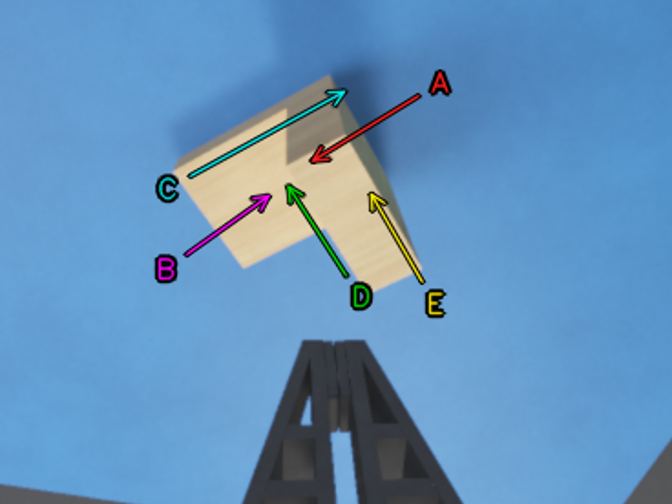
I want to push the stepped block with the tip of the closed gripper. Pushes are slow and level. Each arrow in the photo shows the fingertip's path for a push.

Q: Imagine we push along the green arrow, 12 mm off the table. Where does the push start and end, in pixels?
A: From (346, 275) to (288, 186)

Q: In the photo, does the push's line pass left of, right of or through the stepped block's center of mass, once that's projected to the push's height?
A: Left of it

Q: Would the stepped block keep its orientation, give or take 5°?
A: No
